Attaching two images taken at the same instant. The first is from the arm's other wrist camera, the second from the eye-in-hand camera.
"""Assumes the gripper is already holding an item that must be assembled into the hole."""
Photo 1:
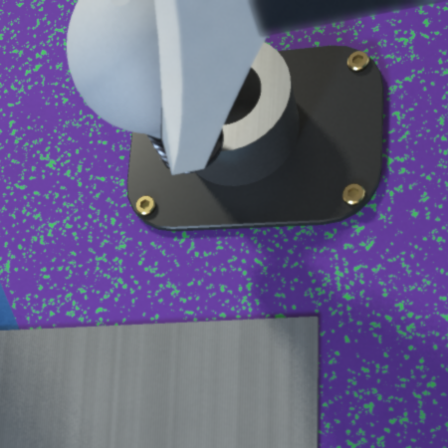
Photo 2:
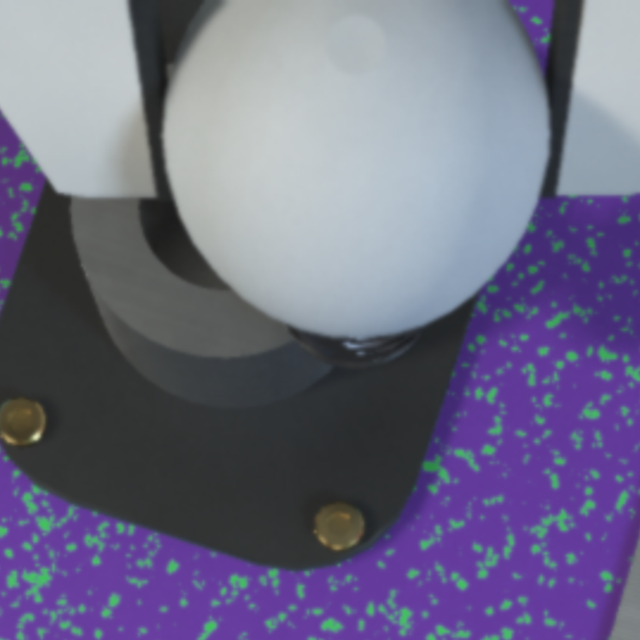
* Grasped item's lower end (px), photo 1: (191,143)
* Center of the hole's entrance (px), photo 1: (226,93)
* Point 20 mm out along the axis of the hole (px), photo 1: (203,30)
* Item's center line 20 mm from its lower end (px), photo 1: (163,85)
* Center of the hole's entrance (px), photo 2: (223,205)
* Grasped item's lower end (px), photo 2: (356,291)
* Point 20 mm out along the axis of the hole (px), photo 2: (205,102)
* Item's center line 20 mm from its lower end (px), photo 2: (356,196)
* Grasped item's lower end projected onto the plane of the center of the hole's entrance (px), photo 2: (356,311)
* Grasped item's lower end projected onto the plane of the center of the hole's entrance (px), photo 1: (196,155)

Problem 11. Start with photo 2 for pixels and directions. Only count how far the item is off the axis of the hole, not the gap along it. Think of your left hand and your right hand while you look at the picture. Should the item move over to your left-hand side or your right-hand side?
It should move over to the left-hand side.

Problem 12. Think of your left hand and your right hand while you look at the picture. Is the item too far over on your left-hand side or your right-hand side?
It's too far over on the right-hand side.

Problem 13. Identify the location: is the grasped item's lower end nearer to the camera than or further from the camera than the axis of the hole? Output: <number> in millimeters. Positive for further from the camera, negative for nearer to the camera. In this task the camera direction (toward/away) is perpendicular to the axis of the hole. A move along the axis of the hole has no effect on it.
-10
